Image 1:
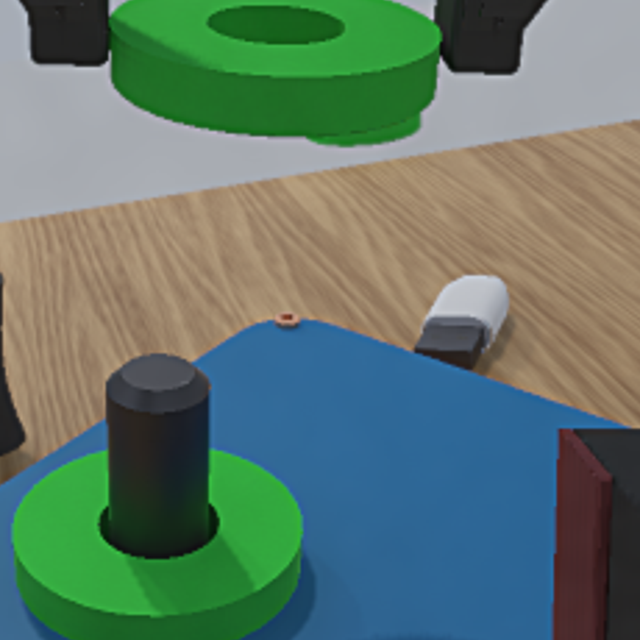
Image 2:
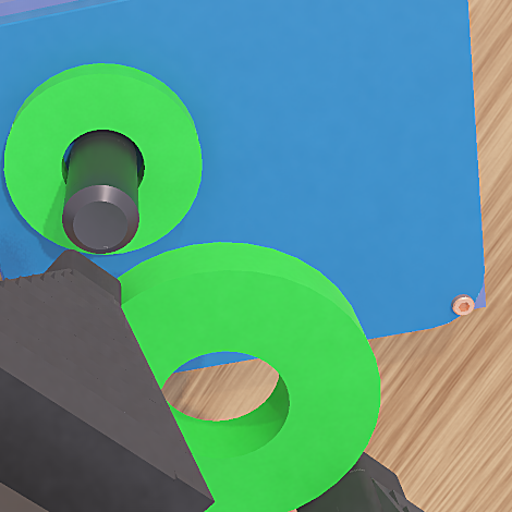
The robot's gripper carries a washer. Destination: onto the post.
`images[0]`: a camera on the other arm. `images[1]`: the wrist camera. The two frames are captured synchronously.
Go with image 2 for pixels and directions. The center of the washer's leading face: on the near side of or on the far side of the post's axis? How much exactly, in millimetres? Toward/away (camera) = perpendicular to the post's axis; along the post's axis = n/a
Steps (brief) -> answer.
Image 2: leading end at [217, 370], post at [100, 225]
Image 1: leading end at [274, 81], post at [158, 371]
Let g be the gap along the axis, d the offset away from image 2's camera, and s the offset to the right in image 2
s ≈ 15.9 mm
In image 2 it looks 18.2 mm out along the axis: 0.48 g + 0.87 d - 0.1 s = 18.2
In image 1 it looks 34.7 mm out along the axis: 0.86 g - 0.36 d + 0.35 s = 34.7
Solving: g = 35.3 mm, d = 3.3 mm
Final answer: Far side, 3.3 mm
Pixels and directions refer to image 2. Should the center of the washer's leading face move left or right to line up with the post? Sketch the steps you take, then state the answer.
Leading end at [217, 370], post at [100, 225]
Gap along the axis ≈ 35.2 mm
Pushed straight on, it lands at [195, 238]
Its miss has a component of 93.7 px right
Scale that way ≈ 5.89 px/mm
Offset = 93.7 / 5.89 = 15.9 mm
Final answer: Left
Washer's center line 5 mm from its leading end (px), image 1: [275, 39]
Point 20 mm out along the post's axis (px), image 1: [157, 225]
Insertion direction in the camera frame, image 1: [-0.06, 0.86, 0.51]
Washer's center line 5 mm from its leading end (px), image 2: [221, 396]
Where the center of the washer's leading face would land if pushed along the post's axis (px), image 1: [264, 339]
